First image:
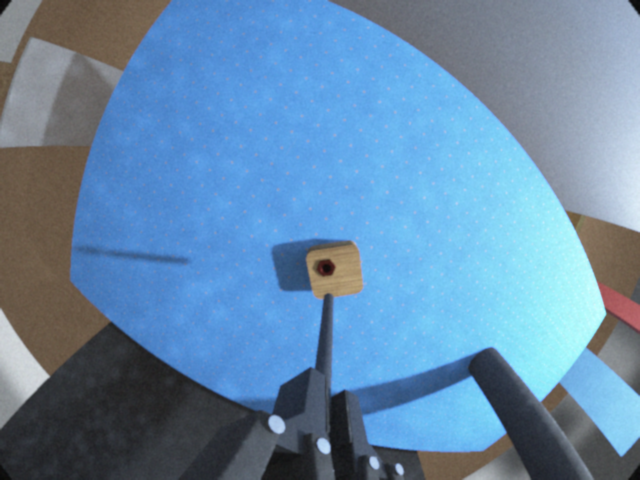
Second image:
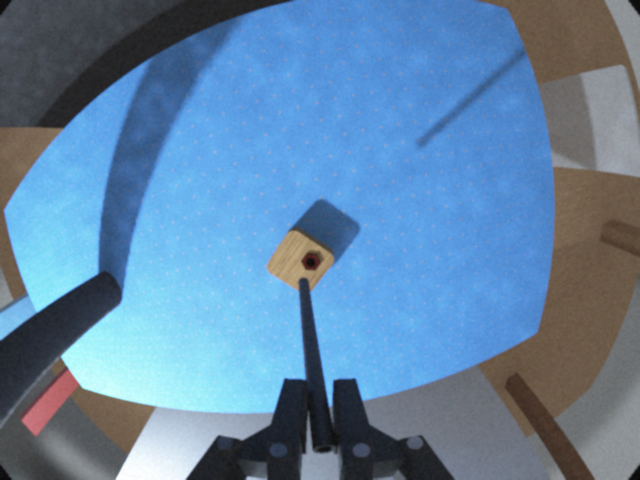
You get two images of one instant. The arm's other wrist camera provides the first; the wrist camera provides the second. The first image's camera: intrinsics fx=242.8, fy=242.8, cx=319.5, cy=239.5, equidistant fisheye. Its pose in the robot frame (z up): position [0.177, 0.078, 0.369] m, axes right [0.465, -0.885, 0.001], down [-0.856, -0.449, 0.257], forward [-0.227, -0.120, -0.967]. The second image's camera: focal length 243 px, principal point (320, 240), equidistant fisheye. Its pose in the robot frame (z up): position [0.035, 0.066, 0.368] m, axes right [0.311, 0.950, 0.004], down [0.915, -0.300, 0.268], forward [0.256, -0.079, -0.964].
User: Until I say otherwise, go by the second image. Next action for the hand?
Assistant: Swing the held tube's rear end 6° to the left, pivoting on its tip. Move the held tube 4.2 mm to the right and 2.3 mm further from the camera. Then push it straight in.
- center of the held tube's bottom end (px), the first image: (328, 297)
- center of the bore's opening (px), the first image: (326, 268)
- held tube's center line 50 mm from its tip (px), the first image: (326, 333)
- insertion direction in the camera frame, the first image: [0.00, -0.26, 0.97]
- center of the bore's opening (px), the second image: (310, 262)
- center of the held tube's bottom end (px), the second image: (303, 282)
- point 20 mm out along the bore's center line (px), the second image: (310, 271)
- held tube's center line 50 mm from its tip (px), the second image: (307, 322)
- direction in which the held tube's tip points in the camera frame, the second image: [-0.11, -0.28, 0.95]
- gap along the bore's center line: 47.2 mm
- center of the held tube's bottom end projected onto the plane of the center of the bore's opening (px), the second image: (306, 259)
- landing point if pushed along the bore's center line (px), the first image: (326, 273)
